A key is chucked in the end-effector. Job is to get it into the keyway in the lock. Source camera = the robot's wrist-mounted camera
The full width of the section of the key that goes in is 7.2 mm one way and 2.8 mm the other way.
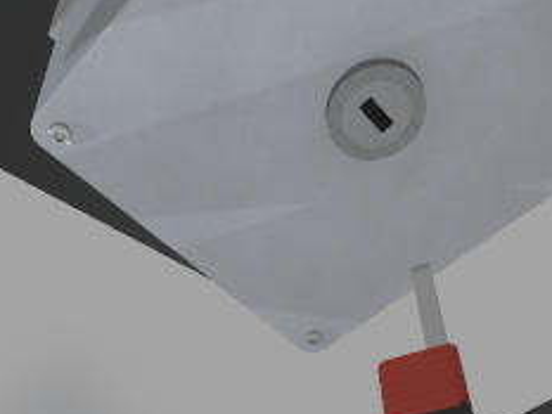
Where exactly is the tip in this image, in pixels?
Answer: [421, 270]
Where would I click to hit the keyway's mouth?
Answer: [376, 115]
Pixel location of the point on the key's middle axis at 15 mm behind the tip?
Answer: [435, 338]
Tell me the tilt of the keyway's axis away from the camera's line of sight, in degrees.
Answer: 29°
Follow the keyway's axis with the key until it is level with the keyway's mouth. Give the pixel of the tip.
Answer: [385, 104]
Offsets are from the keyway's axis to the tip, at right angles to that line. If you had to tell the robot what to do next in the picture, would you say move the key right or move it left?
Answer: I'd say move it left.
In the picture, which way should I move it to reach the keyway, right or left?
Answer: left
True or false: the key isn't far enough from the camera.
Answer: True
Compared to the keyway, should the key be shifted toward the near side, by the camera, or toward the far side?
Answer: Toward the far side, 1.4 mm.
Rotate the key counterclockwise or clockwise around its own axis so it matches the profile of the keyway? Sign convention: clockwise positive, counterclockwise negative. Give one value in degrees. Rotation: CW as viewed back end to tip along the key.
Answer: -23
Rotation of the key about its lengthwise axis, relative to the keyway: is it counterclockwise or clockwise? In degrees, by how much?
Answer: Clockwise, 23°
